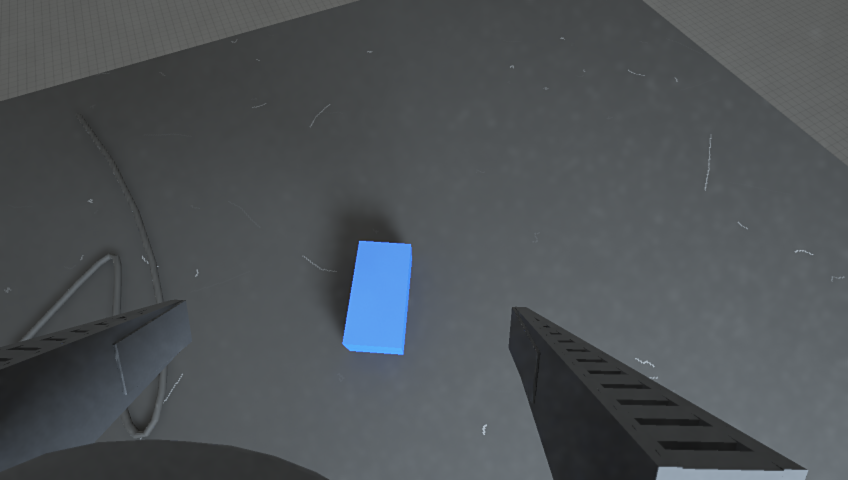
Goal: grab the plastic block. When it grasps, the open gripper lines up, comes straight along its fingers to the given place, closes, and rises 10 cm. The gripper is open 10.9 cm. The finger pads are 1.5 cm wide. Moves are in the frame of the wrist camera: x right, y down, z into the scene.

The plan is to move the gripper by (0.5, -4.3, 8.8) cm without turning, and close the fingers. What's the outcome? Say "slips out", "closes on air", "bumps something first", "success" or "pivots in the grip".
closes on air

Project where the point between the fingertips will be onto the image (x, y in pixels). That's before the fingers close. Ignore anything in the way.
(390, 214)

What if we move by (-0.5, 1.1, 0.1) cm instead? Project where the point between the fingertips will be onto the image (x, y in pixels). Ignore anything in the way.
(334, 356)

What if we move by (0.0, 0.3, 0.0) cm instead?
(348, 334)

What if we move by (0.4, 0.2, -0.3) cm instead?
(358, 331)

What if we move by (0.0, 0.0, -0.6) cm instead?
(346, 328)

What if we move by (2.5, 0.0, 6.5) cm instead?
(423, 294)

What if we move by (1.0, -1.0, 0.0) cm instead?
(379, 294)

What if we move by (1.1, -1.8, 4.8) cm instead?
(394, 262)

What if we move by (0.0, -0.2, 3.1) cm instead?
(364, 303)
